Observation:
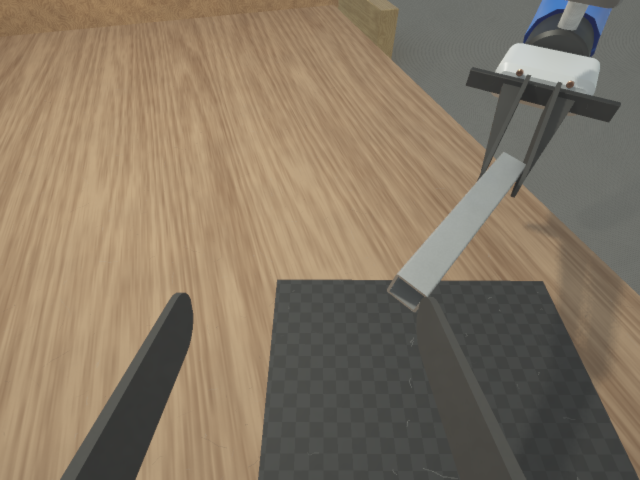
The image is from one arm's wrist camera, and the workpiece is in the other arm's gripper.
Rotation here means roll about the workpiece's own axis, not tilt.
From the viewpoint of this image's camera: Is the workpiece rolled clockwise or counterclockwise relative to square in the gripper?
clockwise
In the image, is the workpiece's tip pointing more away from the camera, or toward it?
toward
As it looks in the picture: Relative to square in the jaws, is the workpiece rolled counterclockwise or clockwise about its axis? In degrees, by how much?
clockwise, 9 degrees
